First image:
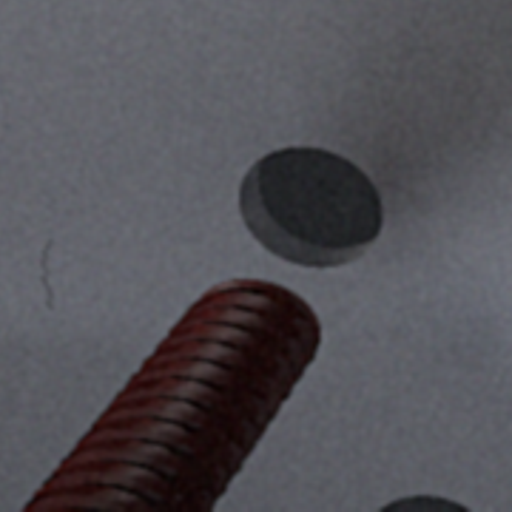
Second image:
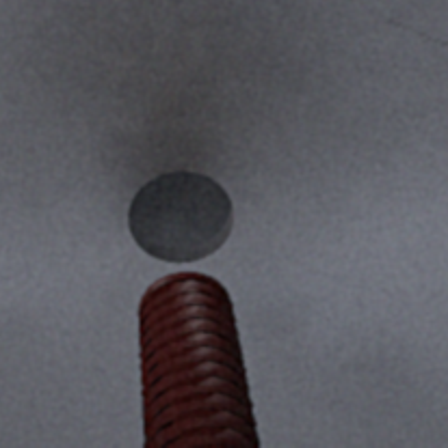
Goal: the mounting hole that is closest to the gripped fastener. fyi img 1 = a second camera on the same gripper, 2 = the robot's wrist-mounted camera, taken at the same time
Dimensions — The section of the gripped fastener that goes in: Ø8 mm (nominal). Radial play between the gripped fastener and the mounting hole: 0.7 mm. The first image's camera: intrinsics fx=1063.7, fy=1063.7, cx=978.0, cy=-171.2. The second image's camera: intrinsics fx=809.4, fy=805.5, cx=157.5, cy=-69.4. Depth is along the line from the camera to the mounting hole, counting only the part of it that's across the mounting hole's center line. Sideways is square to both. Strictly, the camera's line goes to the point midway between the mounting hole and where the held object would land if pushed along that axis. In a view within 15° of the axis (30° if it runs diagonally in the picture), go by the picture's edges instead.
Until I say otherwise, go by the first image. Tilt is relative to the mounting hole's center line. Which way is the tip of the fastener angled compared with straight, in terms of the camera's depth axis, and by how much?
Toward the camera, 2°

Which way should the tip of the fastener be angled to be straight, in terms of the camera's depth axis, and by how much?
Away from the camera, 2°

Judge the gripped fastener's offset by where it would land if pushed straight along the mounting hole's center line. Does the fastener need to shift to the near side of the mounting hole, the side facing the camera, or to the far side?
near

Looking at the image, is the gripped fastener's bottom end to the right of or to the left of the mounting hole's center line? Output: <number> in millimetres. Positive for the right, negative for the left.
2.5

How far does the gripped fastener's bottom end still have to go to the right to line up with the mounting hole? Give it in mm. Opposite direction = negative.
-2.5
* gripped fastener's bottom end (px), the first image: (258, 325)
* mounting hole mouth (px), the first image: (311, 208)
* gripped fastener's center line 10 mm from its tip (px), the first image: (151, 469)
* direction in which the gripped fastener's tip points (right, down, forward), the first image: [-0.06, -0.34, 0.94]
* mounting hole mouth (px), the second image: (181, 218)
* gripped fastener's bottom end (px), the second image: (184, 306)
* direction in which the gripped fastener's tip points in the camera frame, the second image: [-0.06, -0.34, 0.94]
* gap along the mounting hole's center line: 6.7 mm
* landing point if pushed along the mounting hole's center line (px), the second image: (180, 253)
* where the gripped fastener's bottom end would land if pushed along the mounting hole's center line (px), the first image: (319, 255)

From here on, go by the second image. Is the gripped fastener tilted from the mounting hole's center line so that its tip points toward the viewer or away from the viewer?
toward

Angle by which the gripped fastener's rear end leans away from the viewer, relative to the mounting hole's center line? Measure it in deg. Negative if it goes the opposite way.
4

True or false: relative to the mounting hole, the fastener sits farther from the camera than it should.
True

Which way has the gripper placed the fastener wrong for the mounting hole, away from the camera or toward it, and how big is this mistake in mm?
Away from the camera, 3.7 mm.
